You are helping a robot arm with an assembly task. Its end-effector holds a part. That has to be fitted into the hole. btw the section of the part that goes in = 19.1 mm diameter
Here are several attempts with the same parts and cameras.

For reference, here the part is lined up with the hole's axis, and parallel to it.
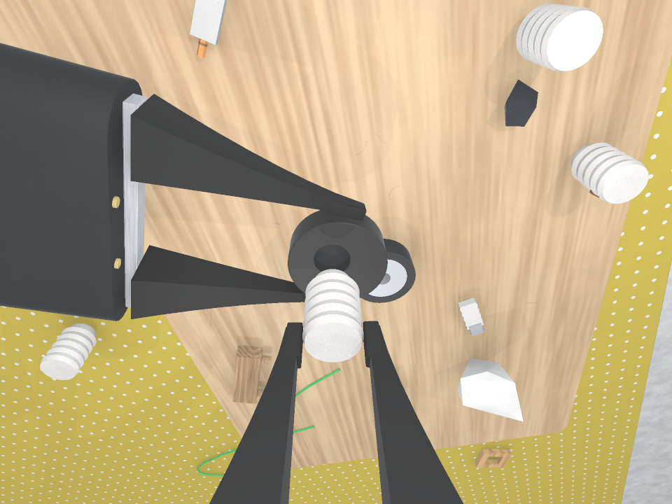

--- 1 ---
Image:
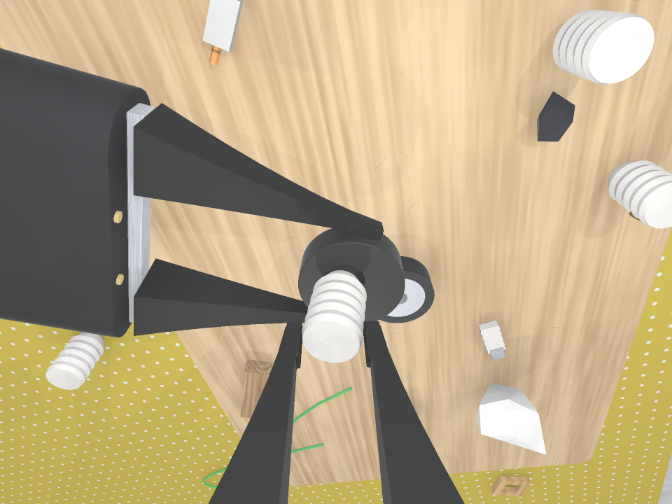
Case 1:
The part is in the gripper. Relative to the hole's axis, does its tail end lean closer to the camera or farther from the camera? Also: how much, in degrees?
closer, 1°
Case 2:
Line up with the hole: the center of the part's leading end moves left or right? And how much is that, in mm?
right, 1.8 mm

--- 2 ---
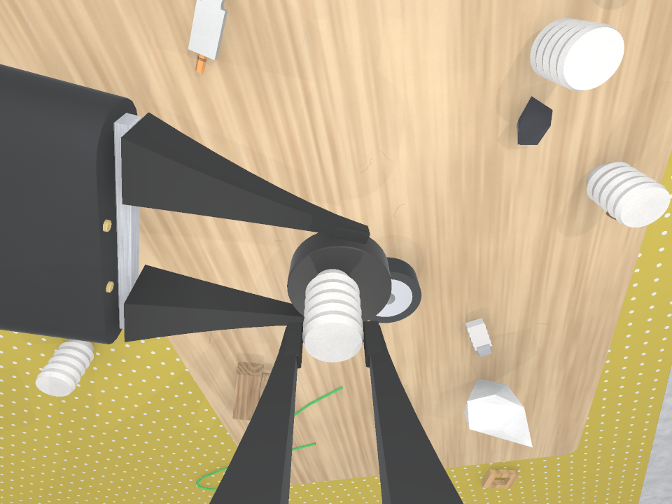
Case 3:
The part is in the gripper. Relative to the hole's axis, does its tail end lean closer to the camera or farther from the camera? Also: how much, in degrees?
0°
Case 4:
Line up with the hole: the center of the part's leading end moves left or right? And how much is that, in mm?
right, 0.5 mm

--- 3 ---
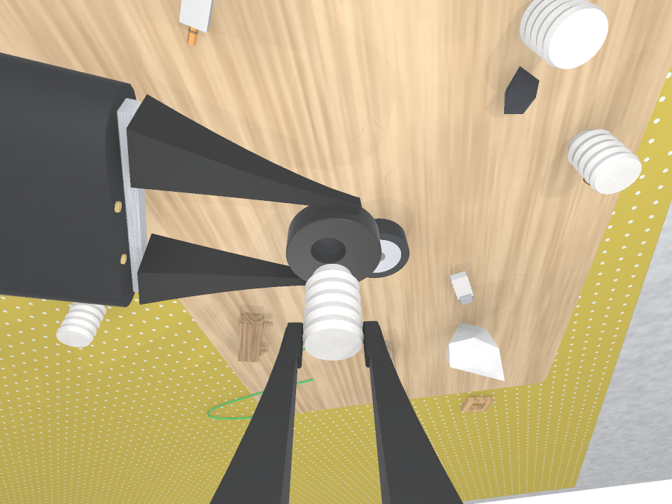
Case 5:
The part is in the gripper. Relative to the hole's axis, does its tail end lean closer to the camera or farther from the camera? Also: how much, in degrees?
0°
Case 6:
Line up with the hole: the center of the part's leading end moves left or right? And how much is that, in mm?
left, 1.9 mm

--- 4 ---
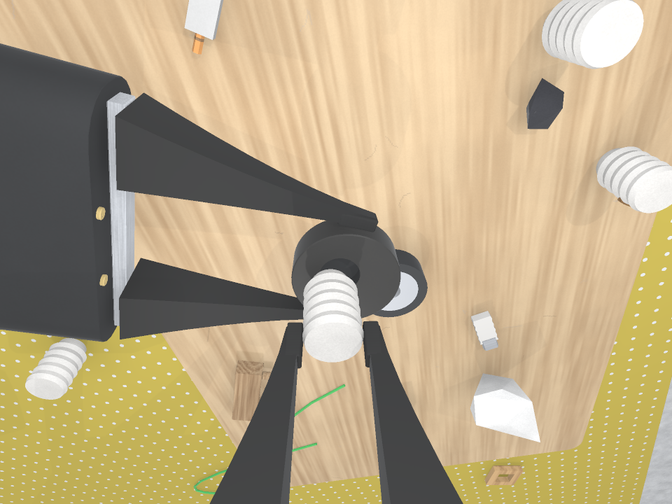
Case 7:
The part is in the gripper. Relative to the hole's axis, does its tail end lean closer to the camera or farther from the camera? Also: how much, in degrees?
0°
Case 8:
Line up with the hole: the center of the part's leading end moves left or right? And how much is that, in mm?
right, 4.8 mm

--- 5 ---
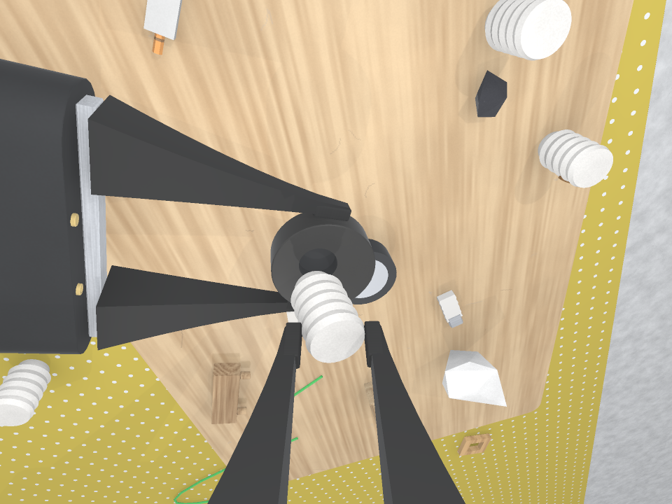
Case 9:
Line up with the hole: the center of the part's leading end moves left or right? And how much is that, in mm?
right, 4.3 mm

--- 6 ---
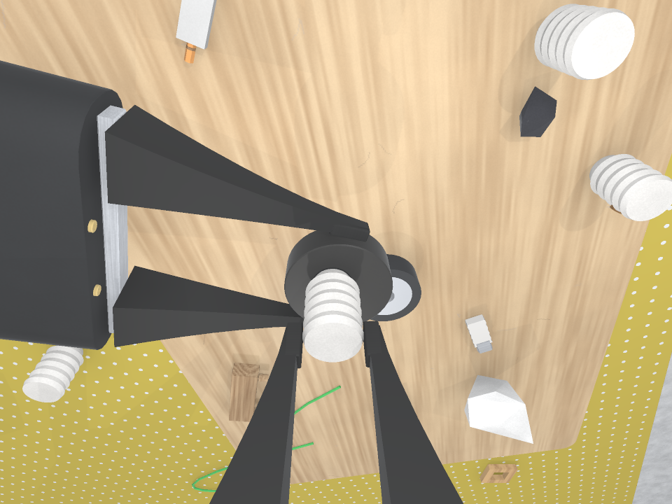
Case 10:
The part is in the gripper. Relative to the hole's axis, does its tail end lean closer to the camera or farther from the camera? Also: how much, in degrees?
0°
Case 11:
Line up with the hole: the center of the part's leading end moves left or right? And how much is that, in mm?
0.0 mm

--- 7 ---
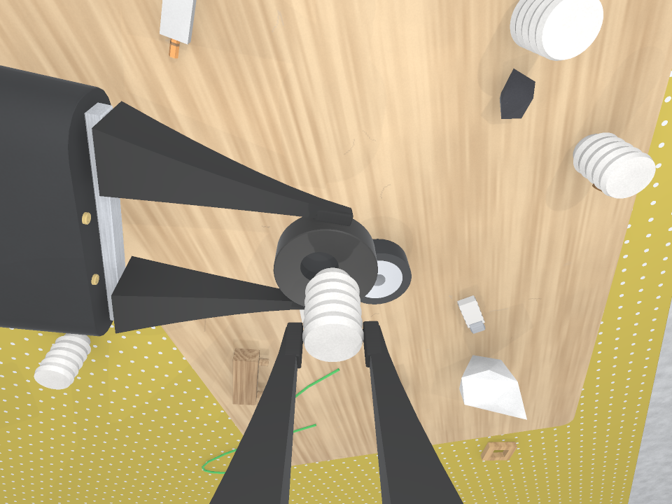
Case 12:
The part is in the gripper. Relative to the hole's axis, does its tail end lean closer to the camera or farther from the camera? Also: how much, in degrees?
0°
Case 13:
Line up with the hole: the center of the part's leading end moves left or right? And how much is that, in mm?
left, 6.3 mm
